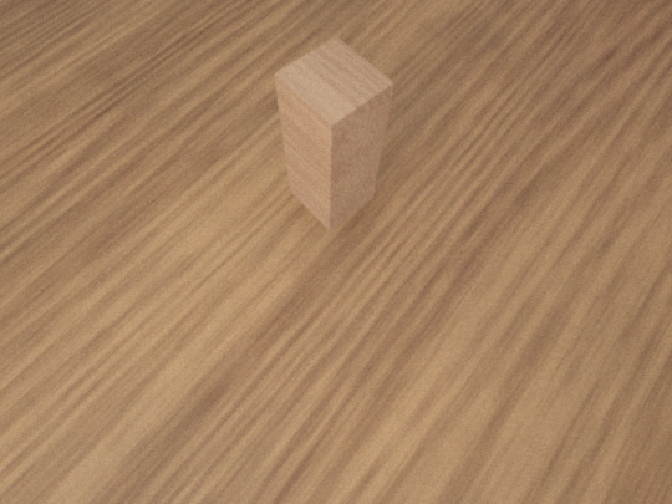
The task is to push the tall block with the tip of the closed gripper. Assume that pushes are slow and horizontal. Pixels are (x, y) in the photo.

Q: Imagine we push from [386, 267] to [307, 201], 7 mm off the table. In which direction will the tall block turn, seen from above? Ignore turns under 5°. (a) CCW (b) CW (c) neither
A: b
